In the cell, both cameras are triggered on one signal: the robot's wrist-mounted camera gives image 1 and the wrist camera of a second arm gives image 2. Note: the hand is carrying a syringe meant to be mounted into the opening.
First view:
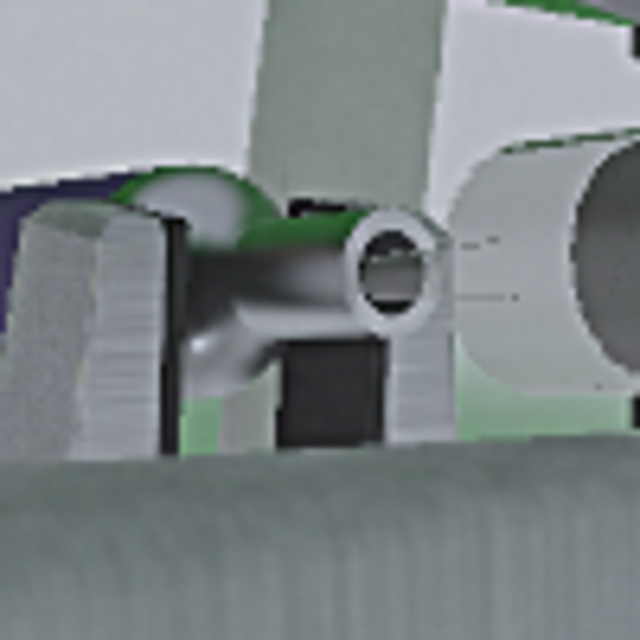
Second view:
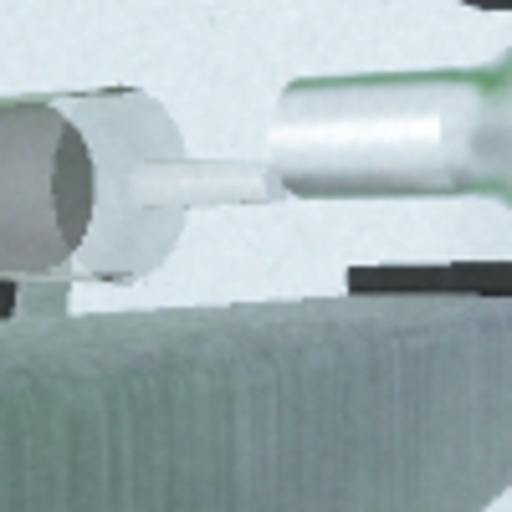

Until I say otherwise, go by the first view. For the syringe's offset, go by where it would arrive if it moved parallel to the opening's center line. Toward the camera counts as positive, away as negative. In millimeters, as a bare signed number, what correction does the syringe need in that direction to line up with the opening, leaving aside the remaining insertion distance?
-3.6

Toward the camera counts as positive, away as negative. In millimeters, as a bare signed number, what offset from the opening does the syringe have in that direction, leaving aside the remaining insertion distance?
3.6
